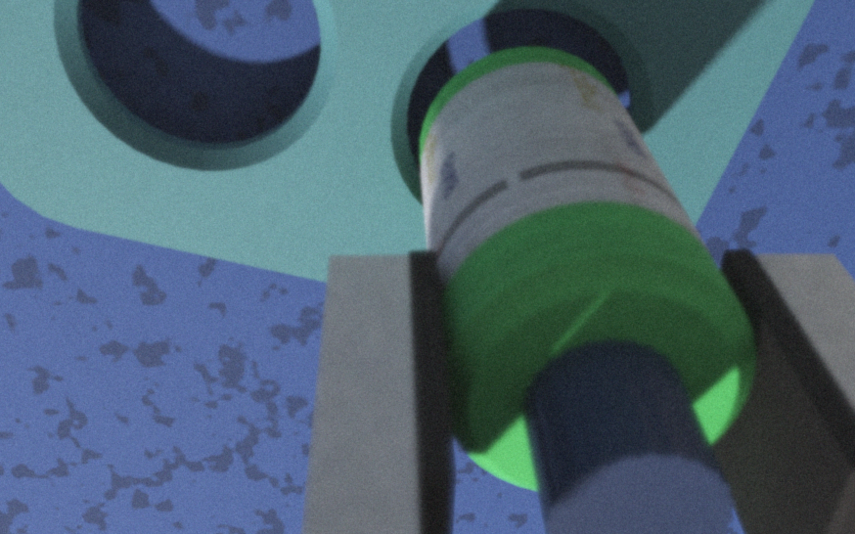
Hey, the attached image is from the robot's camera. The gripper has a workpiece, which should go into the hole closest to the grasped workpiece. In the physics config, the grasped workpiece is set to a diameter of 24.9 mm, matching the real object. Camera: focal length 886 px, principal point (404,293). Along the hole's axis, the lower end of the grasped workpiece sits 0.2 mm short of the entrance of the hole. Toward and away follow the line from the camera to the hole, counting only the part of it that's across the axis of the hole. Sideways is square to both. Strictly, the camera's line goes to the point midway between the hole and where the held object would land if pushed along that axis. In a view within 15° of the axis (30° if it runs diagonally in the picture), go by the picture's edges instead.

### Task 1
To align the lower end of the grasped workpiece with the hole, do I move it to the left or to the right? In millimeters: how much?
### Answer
0.6 mm right
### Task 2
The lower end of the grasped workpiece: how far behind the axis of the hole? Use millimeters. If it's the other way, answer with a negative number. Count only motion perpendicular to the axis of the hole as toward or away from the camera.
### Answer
1.4
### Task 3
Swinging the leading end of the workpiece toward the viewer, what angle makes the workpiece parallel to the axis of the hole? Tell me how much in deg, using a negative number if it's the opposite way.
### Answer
0
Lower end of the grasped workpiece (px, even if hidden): (520,140)
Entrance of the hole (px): (521,128)
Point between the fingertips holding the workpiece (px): (568,326)
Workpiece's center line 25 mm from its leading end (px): (553,245)
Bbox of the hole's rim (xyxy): [407, 14, 636, 227]
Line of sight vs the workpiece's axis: 26°
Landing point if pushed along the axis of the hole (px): (520,140)
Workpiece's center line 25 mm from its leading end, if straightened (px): (553,245)
